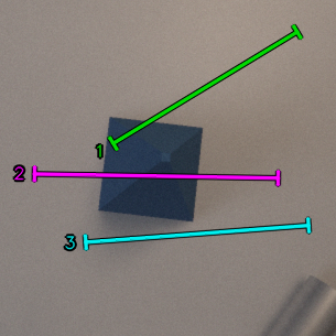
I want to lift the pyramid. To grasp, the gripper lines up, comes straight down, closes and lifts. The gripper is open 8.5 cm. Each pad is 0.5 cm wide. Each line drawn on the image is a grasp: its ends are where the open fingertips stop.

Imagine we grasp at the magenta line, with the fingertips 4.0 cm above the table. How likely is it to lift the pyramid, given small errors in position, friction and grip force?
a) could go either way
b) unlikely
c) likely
c
